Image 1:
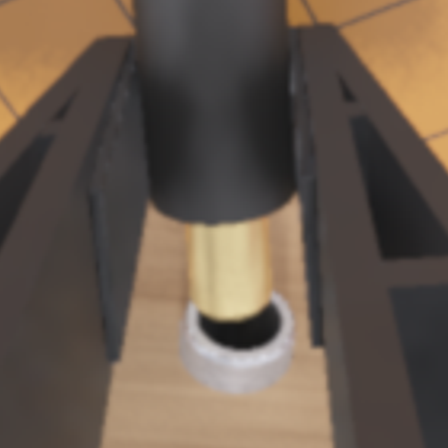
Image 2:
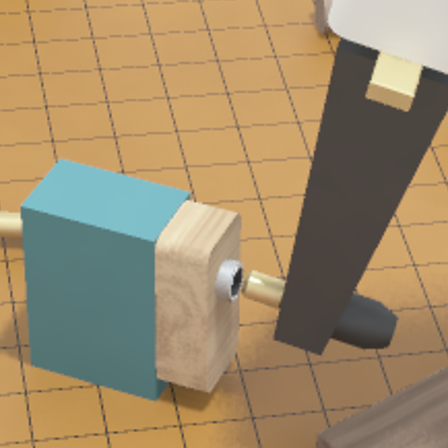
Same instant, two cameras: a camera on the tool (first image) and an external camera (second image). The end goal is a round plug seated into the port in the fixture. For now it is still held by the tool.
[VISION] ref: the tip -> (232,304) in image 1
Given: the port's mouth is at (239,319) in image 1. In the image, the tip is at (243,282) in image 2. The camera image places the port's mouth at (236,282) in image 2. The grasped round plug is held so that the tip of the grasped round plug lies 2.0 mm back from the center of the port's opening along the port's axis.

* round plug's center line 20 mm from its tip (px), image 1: (220,140)
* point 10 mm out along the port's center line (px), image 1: (248,252)
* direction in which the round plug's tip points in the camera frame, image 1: [0.04, 0.95, 0.31]
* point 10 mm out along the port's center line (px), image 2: (266,290)
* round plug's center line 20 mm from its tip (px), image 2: (304,302)
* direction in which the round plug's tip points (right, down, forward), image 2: [-0.95, -0.32, -0.04]
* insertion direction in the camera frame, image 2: [-0.94, -0.26, 0.24]
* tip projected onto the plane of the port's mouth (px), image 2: (237,280)
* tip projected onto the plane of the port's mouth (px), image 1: (231,317)
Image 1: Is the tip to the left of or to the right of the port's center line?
left
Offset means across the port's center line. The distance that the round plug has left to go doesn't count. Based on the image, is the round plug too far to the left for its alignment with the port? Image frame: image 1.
Yes
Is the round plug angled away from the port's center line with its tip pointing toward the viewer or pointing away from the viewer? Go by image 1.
toward
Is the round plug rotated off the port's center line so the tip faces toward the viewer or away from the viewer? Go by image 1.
toward
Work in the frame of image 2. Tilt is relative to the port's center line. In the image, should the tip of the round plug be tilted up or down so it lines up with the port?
down
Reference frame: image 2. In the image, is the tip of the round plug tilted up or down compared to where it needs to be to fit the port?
up
